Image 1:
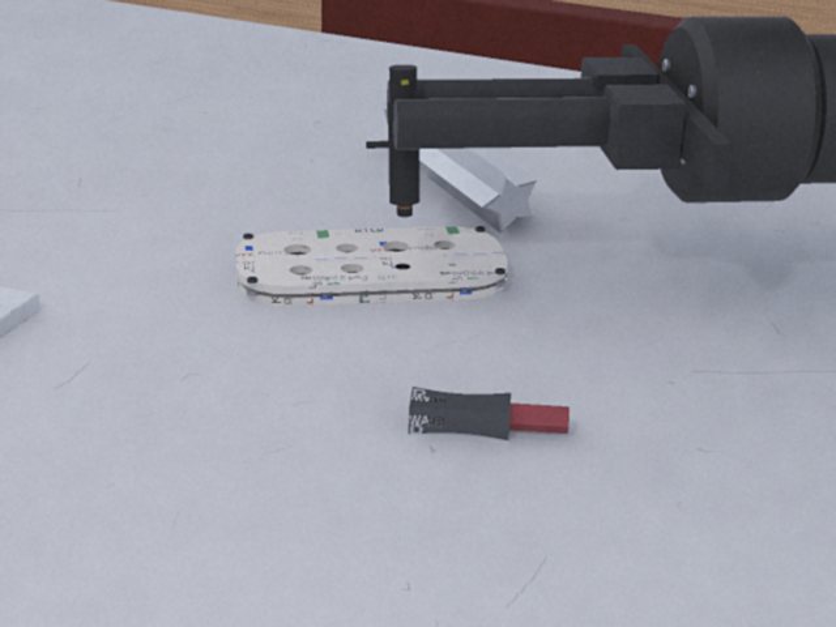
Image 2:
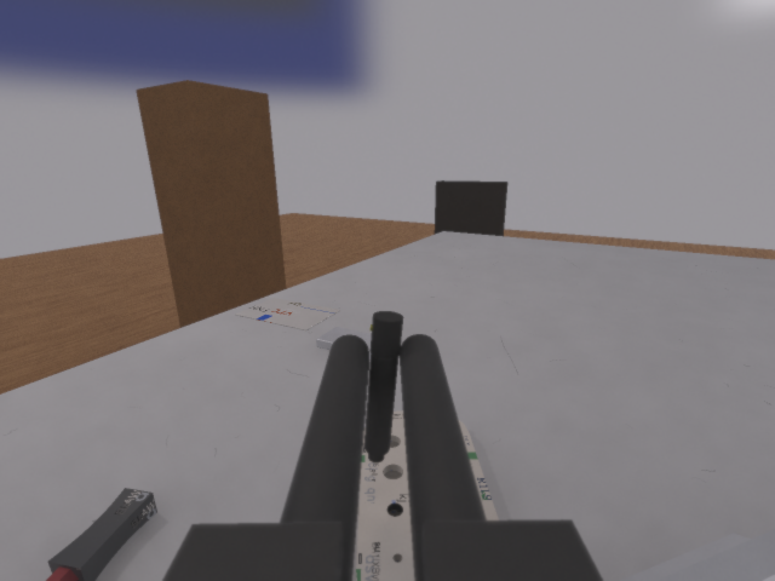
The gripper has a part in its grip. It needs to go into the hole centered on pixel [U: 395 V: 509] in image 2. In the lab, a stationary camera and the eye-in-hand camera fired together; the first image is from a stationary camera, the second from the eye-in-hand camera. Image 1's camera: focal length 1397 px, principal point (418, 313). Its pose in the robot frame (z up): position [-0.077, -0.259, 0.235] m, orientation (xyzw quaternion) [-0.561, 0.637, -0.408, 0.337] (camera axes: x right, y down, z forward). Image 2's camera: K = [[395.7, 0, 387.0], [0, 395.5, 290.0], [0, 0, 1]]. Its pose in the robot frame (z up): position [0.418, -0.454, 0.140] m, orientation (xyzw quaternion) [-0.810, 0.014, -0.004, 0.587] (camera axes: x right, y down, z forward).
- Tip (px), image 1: (404, 215)
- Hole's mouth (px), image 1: (402, 266)
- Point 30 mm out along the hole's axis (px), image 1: (404, 195)
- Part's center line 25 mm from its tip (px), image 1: (404, 151)
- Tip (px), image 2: (376, 457)
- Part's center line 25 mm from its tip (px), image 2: (381, 399)
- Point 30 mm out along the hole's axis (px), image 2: (394, 446)
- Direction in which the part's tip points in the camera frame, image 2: [-0.08, 0.96, 0.28]
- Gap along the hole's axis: 25 mm
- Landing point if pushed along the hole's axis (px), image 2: (377, 508)
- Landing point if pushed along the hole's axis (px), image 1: (403, 274)
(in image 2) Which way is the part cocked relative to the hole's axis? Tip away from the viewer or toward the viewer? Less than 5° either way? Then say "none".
none
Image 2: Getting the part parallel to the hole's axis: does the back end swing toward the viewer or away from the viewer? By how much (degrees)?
Toward, 1°
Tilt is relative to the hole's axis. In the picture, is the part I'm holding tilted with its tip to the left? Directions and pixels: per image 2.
Yes
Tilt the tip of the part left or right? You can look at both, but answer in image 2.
Right
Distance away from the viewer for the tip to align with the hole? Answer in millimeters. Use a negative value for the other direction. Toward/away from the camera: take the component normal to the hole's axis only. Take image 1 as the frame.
+7
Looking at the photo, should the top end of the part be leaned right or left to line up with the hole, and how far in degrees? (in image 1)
Right, 2°
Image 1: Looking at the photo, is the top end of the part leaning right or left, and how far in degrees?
Left, 2°
